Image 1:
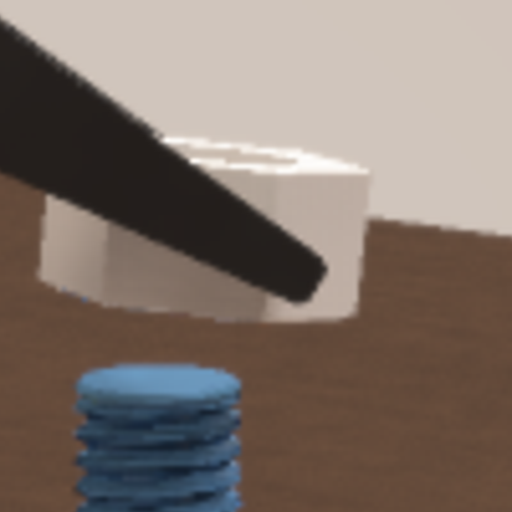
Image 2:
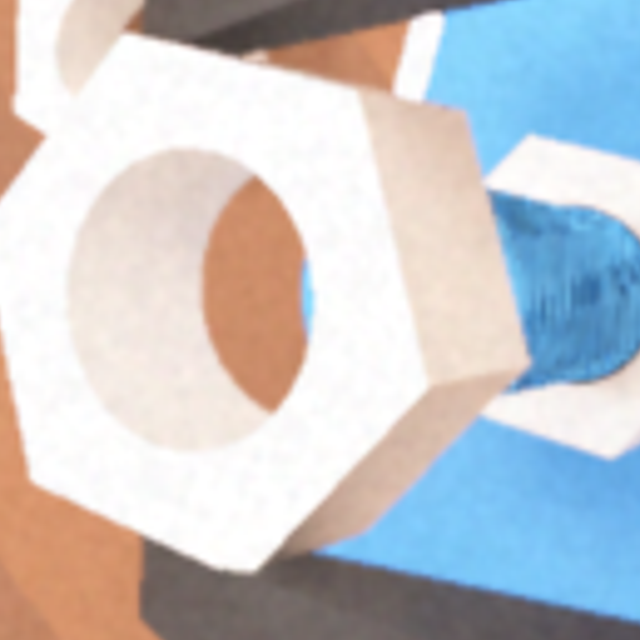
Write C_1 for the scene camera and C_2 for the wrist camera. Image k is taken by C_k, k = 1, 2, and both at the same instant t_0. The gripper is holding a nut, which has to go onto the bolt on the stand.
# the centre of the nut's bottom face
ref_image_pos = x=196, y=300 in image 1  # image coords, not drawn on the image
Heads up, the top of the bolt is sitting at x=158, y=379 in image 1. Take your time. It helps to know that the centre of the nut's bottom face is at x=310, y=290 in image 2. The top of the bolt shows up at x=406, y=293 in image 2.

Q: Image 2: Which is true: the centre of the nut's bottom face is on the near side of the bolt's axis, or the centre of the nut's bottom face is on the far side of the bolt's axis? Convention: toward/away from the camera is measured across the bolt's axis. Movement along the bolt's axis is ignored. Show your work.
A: Image 2: leading end at x=310, y=290, bolt at x=406, y=293
Image 1: leading end at x=196, y=300, bolt at x=158, y=379
Let g be the gap along the axis, d the offset away from image 2's camera, and s the offset downward in image 2
s ≈ -0.1 mm
In image 2 it looks 7.3 mm out along the axis: 0.35 g + 0.94 d = 7.3
In image 1 it looks 9.2 mm out along the axis: 0.98 g + 0.03 d + 0.19 s = 9.2
Solving: g = 9.3 mm, d = 4.3 mm
Answer: Far side
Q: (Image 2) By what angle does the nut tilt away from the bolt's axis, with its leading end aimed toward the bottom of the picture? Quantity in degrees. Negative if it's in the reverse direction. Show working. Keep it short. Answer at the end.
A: Leading end at x=310, y=290
10 mm back along its center line: x=239, y=295
If it were straight, that would be at x=253, y=290
The difference has a component of 5.8 px toward the bottom of the picture
At about 14.27 px/mm, that's 5.8 / 14.27 = 0.4 mm
Its rear end leans asin(0.4 / 10) = 2° that way, so its leading end points toward the top of the picture
Answer: -2
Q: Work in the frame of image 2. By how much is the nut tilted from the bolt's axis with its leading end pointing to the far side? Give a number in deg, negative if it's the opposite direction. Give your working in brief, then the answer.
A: If it were straight, the nut would be seen about 24° from end-on
It's seen about 30° from end-on
Its rear end leans 30 - 24 = 6° to the far side, so its leading end points to the near side
Answer: -6
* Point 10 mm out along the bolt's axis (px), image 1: x=158, y=294
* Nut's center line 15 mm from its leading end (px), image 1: x=209, y=171
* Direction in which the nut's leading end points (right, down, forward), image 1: [-0.10, 0.98, 0.16]
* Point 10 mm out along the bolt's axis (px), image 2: x=360, y=293
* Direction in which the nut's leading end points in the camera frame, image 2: [0.53, 0.00, 0.85]
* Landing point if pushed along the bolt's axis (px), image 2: x=356, y=291
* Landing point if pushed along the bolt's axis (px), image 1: x=195, y=379
